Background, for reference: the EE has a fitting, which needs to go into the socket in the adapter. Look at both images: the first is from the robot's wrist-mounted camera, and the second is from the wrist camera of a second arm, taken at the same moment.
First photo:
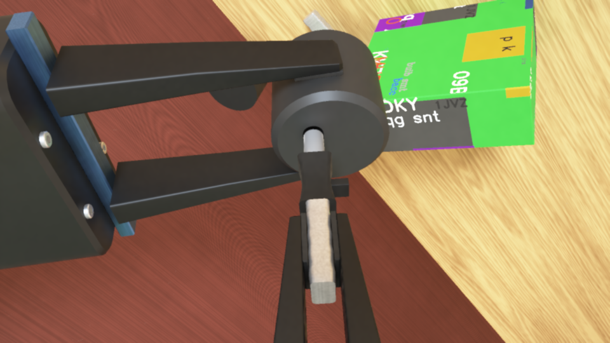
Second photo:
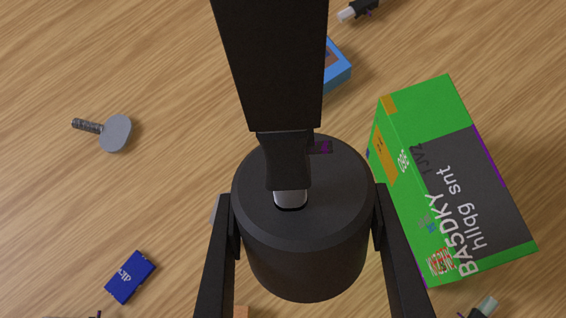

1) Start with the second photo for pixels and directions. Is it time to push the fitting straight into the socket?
Yes. It's lined up and straight, so push it straight in.
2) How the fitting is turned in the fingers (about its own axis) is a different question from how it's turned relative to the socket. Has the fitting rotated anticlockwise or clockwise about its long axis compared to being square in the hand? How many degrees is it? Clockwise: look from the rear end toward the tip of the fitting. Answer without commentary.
0.0°
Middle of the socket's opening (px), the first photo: (313,136)
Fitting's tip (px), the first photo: (313,138)
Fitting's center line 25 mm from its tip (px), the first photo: (317,198)
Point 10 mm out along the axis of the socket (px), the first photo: (314,158)
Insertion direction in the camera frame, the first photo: [-0.03, -0.73, 0.69]
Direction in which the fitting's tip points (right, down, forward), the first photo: [-0.03, -0.73, 0.69]
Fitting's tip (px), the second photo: (290,198)
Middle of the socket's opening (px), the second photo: (290,200)
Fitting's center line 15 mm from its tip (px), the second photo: (286,163)
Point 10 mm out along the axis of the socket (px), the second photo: (288,178)
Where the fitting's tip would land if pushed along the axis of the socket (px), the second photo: (290,200)
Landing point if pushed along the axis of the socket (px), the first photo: (313,136)
